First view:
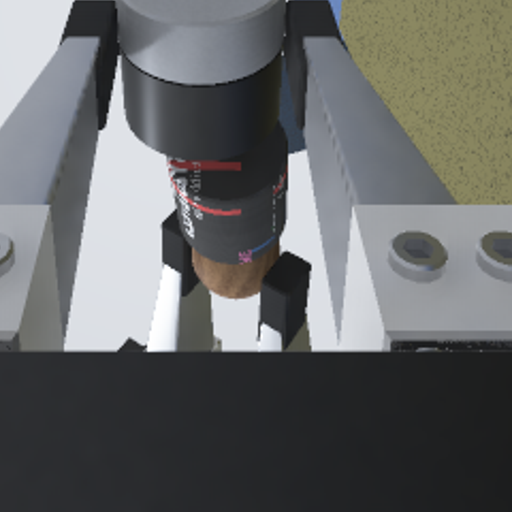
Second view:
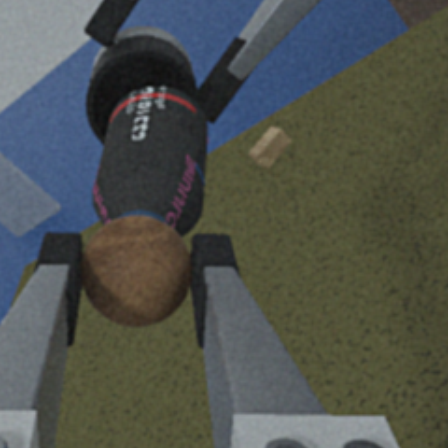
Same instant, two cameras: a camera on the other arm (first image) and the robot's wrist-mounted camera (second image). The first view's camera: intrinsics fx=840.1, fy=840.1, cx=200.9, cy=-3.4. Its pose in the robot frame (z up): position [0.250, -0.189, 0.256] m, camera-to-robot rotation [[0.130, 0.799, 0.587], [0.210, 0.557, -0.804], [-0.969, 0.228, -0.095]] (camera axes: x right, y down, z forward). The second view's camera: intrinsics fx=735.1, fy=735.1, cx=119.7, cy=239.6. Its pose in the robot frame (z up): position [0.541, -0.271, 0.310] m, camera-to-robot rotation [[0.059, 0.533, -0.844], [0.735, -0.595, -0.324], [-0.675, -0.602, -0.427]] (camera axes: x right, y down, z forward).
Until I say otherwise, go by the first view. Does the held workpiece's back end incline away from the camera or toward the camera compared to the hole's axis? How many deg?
Away, 15°
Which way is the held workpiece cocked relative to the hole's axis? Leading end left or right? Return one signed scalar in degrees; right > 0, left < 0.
-3
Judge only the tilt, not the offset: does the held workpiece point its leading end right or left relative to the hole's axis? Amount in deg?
Left, 3°
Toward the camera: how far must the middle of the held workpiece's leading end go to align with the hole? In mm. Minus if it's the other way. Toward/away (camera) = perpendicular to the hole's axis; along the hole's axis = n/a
-0.2
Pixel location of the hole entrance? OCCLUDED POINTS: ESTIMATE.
(202, 106)
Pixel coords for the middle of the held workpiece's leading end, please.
(226, 146)
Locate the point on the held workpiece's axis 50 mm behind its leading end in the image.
(235, 249)
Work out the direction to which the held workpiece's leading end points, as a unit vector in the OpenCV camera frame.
[-0.07, -0.64, -0.76]
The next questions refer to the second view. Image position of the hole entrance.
(142, 107)
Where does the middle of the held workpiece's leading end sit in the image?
(158, 129)
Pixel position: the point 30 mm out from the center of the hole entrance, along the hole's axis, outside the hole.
(142, 146)
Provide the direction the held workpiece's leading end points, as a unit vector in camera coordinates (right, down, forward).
[0.13, -0.66, 0.74]
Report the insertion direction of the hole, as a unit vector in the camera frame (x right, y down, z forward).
[0.03, -0.45, 0.89]
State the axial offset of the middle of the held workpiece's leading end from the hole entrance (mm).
10.5 mm
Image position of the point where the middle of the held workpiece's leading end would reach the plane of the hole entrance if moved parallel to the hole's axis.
(158, 116)
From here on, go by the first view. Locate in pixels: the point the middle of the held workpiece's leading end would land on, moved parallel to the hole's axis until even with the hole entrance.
(227, 107)
